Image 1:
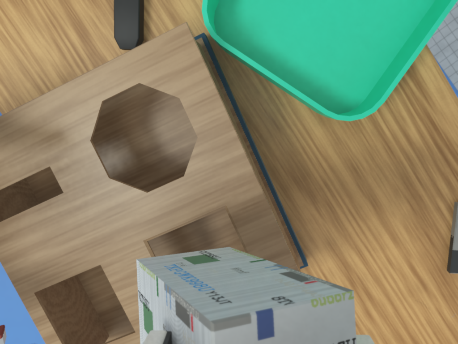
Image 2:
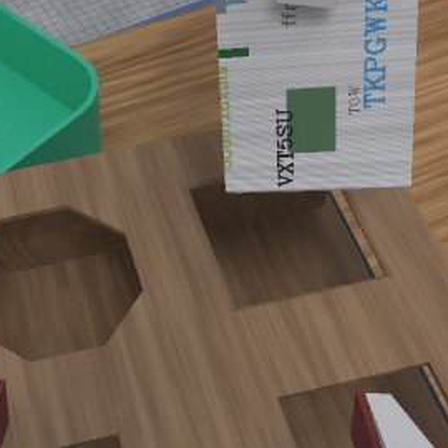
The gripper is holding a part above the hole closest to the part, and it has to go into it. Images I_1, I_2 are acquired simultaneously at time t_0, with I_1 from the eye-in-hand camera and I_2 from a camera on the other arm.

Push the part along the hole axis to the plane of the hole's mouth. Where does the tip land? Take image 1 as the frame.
[198, 270]
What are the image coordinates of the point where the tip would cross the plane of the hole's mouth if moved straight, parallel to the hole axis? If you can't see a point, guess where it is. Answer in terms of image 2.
[295, 237]
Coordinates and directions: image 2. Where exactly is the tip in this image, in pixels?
[314, 162]
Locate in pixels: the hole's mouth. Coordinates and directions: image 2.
[283, 228]
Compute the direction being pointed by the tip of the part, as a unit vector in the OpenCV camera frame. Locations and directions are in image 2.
[0.12, 0.91, 0.40]
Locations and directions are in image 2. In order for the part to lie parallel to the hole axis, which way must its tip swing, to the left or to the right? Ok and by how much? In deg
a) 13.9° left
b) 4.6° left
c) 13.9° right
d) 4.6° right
a
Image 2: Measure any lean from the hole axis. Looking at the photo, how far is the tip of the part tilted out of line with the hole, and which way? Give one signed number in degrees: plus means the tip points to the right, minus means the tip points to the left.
13.9°
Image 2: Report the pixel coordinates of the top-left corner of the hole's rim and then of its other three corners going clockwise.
[188, 186], [326, 157], [388, 273], [235, 307]
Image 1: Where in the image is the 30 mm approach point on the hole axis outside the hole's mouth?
[193, 292]
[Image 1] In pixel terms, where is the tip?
[186, 301]
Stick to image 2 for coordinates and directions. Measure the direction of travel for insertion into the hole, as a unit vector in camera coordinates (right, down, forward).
[0.05, 0.58, 0.81]
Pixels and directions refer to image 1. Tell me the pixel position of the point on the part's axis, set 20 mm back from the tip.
[204, 315]
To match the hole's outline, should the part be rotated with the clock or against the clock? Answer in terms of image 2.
against
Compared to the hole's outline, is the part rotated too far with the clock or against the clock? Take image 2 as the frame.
with
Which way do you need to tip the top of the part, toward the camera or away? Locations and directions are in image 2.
toward
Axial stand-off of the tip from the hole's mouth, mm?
31.3 mm
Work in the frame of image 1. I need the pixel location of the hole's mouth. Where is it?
[203, 264]
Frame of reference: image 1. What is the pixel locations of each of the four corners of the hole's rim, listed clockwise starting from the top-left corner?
[146, 242], [224, 208], [261, 286], [183, 316]
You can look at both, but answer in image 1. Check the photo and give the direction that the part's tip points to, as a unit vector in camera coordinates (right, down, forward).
[-0.42, 0.03, 0.91]
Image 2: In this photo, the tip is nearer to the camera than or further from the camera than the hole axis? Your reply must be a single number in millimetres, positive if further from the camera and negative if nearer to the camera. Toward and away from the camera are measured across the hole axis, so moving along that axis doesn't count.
-2.2
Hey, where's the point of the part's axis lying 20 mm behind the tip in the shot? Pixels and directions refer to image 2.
[314, 82]
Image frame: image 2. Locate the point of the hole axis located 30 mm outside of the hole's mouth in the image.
[301, 156]
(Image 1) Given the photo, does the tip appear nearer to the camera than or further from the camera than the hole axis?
Further
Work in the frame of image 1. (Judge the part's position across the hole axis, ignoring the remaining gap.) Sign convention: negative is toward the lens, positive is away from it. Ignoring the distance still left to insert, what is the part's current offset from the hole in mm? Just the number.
4.0
